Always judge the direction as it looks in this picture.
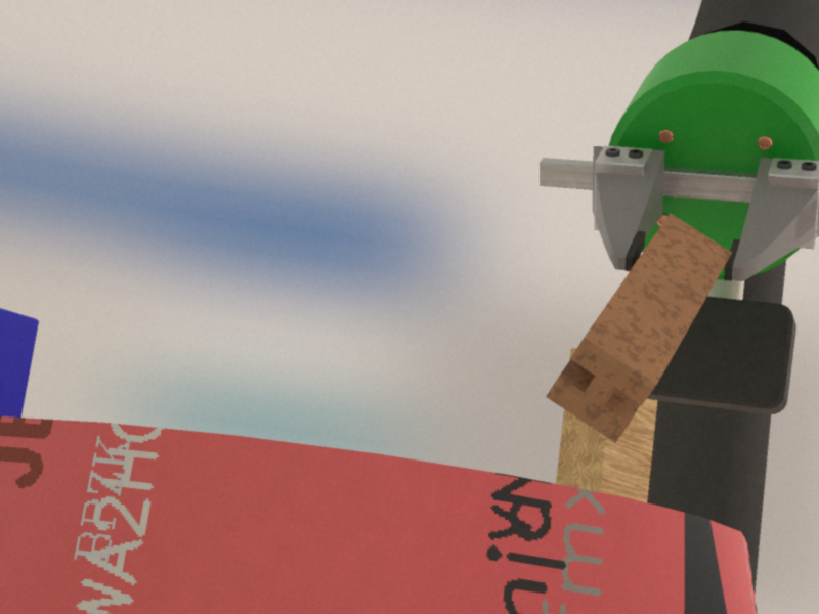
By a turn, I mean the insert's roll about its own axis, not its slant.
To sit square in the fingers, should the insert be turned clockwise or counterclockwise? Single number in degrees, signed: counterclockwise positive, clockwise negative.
28
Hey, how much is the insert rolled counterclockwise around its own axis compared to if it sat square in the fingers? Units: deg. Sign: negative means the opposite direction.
-28
